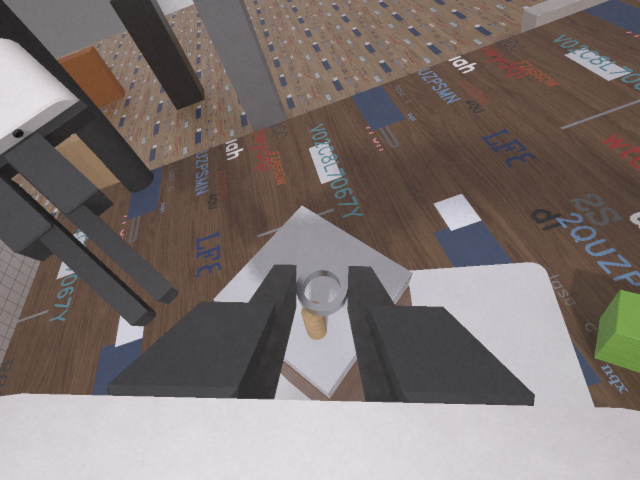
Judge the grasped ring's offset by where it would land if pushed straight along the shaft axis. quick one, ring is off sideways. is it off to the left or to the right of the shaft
to the right
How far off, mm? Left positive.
-6 mm
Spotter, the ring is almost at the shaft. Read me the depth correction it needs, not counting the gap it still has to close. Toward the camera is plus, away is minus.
+8 mm
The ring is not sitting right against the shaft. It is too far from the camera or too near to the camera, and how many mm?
Too far from the camera, by 8 mm.
